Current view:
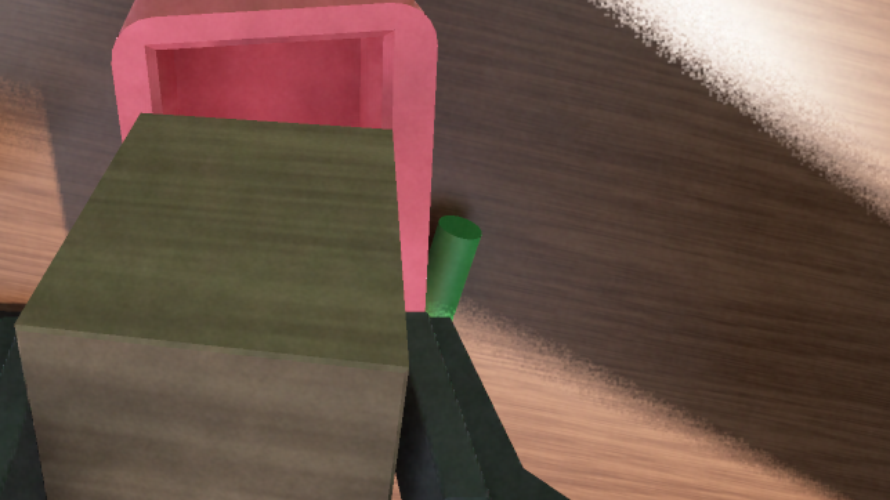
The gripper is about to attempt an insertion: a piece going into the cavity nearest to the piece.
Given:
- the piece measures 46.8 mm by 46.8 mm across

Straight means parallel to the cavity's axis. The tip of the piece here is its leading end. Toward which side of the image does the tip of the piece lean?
Right
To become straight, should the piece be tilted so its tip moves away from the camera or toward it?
It should be tilted so its tip moves away from the camera.
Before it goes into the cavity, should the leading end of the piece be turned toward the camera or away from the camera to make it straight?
away
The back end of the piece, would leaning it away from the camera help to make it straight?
No
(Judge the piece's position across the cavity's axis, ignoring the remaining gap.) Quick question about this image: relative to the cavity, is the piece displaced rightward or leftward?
It's displaced leftward.
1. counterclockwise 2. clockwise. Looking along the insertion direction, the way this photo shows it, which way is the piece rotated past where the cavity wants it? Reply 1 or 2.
2
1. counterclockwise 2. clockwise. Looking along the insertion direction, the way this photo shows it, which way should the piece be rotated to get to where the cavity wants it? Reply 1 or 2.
1
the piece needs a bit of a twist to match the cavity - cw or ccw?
ccw
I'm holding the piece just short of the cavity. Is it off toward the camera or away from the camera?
It's off away from the camera.
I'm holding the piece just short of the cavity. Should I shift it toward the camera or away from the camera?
I should shift it toward the camera.
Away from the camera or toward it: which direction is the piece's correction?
Toward the camera.
